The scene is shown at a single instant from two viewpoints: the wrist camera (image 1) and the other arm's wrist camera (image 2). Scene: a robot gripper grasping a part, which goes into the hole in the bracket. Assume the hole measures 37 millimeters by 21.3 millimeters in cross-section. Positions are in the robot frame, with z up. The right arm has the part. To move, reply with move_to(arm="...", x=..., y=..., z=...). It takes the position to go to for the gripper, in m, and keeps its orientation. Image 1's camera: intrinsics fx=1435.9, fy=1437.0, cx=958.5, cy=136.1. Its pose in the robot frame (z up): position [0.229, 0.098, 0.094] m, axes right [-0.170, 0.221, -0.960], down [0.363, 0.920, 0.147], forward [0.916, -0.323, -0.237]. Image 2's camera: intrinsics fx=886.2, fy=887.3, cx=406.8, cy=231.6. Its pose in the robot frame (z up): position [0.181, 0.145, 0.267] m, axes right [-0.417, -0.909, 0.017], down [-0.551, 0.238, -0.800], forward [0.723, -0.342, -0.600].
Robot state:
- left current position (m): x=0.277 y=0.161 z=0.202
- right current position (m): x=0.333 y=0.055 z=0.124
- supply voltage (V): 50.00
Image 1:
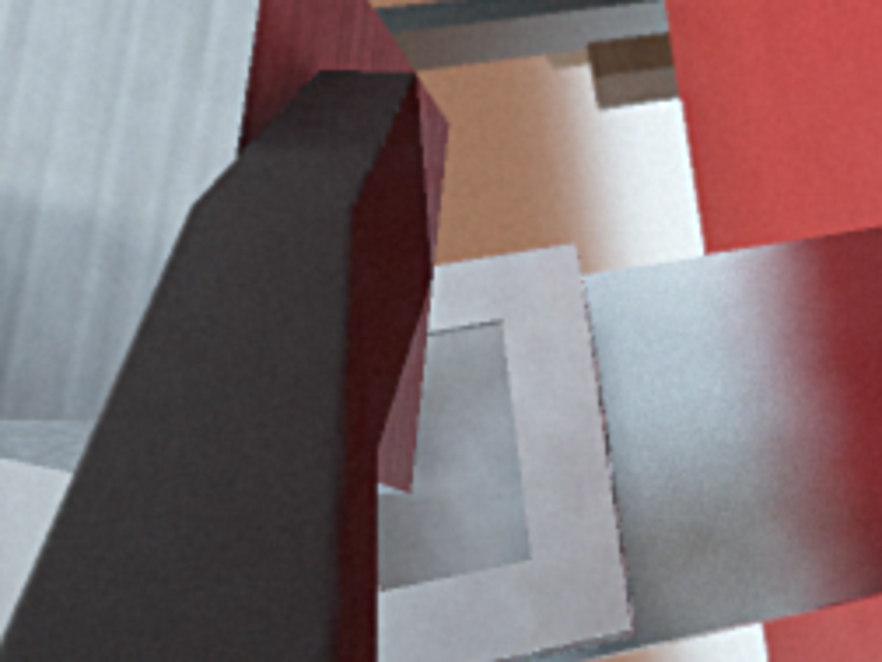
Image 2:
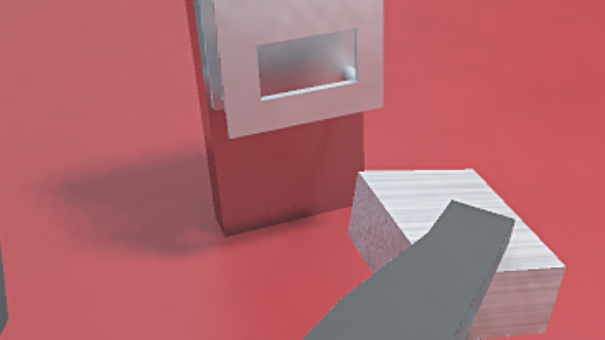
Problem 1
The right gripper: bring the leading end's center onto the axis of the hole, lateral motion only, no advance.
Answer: move_to(arm="right", x=0.333, y=0.054, z=0.126)

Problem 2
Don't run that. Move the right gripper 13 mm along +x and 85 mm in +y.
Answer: move_to(arm="right", x=0.346, y=0.140, z=0.124)
